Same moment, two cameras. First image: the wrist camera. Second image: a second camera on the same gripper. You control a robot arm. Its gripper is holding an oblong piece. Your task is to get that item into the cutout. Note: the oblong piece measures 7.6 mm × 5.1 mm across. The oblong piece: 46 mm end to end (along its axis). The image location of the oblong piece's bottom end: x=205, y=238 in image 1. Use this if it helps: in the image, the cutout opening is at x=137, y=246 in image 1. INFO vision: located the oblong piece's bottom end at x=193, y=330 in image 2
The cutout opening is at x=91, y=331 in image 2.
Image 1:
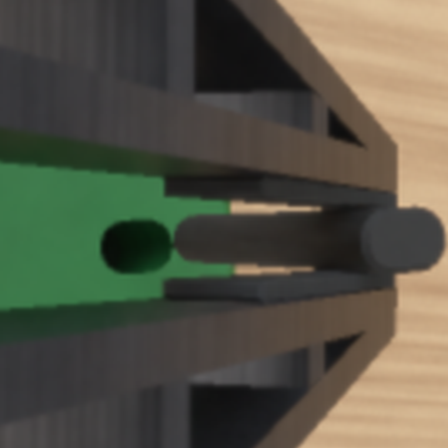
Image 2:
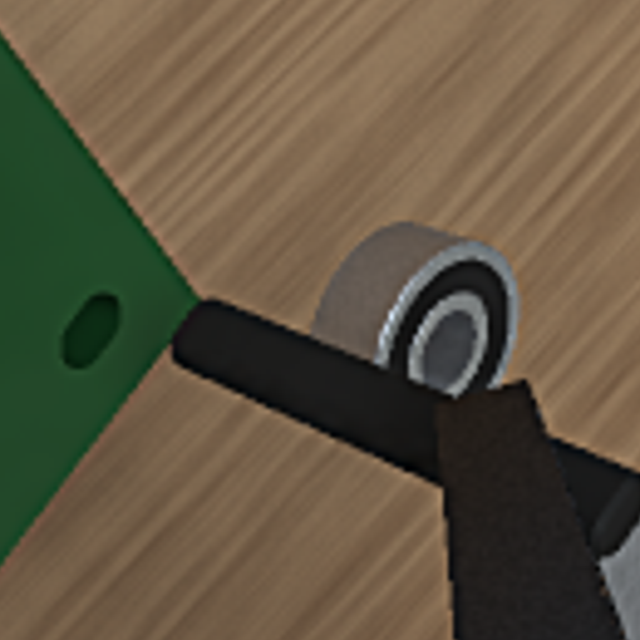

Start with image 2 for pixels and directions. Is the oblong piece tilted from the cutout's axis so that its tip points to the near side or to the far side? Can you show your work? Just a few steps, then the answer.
If it were straight, the oblong piece would be seen about 49° from end-on
It's seen about 51° from end-on
Its back end leans 51 - 49 = 2° to the far side, so its tip points to the near side
Final answer: Near side
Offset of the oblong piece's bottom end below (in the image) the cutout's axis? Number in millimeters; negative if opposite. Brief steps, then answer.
Tip at x=193, y=330, cutout at x=91, y=331
Gap along the axis ≈ 11.4 mm
Pushed straight in, it lands at x=113, y=298
Its miss has a component of 39.3 px toward the top of the picture
Scale that way ≈ 9.93 px/mm
Offset = 39.3 / 9.93 = 4.0 mm
Final answer: -4.0
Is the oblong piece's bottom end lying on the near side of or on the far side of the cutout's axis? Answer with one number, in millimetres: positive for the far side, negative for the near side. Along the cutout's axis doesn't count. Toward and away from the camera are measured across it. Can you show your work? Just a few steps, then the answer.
Image 2: tip at x=193, y=330, cutout at x=91, y=331
Image 1: tip at x=205, y=238, cutout at x=137, y=246
Let g be the gap along the axis, d the offset away from image 2's camera, and s the offset downward in image 2
s ≈ -4.0 mm
In image 2 it looks 8.9 mm out along the axis: 0.72 g + 0.7 d + 0.01 s = 8.9
In image 1 it looks -0.2 mm across the axis (down is positive): 0.95 d + 0.32 s = -0.2
Solving: g = 11.3 mm, d = 1.1 mm
Final answer: 1.1
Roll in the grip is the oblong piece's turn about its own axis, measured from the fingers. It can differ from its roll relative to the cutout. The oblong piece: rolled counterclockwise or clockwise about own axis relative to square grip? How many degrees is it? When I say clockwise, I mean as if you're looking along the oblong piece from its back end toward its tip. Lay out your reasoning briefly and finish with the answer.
Across its tip, its midline runs from x=173, y=356 to x=212, y=304
Square in the fingers, that would run from x=172, y=354 to x=213, y=306
So it's rolled about 4° counterclockwise
Final answer: 4 deg counterclockwise
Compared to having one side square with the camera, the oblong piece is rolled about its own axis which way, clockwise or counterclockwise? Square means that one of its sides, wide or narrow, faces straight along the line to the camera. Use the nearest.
Clockwise
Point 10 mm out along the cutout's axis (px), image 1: x=164, y=244
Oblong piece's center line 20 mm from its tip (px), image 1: x=277, y=238
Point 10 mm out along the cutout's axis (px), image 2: x=159, y=361
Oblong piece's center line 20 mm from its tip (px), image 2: x=357, y=402
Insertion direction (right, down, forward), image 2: [-0.57, -0.31, 0.76]
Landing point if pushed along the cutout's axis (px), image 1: x=171, y=241
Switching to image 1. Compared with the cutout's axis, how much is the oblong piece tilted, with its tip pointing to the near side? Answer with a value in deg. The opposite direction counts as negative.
0
